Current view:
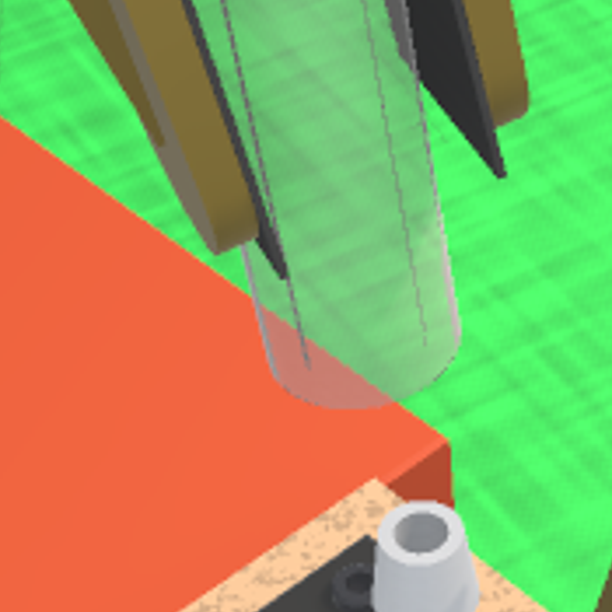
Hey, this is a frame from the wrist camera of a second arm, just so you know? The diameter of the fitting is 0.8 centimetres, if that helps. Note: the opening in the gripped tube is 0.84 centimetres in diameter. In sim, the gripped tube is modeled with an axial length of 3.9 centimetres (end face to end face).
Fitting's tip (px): (421, 532)
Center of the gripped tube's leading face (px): (365, 345)
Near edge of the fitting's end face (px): (424, 564)
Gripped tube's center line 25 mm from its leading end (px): (301, 40)
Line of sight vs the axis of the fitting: 42 degrees
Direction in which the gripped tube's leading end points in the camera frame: [0.09, 0.71, 0.70]
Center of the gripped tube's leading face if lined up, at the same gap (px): (407, 371)
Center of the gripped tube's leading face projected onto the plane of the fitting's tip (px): (381, 506)

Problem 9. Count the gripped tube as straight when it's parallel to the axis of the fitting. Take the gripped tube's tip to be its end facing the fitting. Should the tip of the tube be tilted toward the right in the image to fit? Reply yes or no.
no

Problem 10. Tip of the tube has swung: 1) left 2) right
2

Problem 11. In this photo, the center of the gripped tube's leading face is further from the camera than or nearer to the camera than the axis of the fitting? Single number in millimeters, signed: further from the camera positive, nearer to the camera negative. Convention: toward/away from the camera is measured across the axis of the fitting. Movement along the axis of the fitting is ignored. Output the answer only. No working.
3.0

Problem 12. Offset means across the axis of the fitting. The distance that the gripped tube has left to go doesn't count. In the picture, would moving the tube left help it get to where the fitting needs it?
No

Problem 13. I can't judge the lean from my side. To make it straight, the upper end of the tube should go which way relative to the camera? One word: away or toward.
toward
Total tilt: 5 degrees
